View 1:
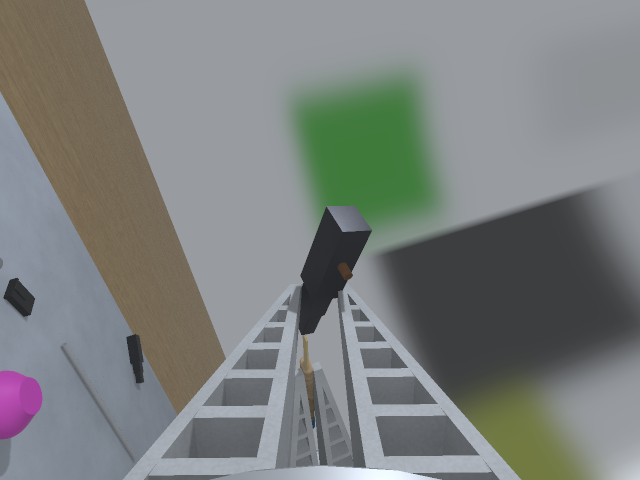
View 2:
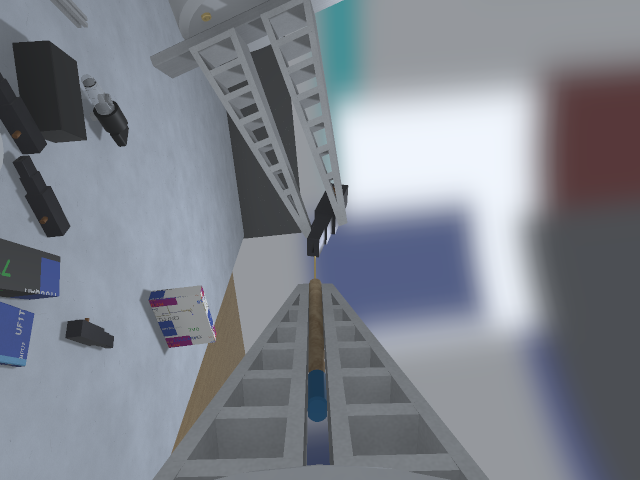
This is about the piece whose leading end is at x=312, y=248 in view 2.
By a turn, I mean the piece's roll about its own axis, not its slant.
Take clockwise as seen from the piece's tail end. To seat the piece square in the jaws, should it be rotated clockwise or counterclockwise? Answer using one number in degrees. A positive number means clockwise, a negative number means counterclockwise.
23

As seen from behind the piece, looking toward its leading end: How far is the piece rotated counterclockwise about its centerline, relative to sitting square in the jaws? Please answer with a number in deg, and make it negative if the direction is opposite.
23

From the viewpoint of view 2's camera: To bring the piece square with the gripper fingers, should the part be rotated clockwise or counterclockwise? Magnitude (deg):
counterclockwise, 23 deg

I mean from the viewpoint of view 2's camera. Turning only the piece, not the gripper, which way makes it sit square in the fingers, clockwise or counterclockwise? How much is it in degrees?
counterclockwise, 23 deg
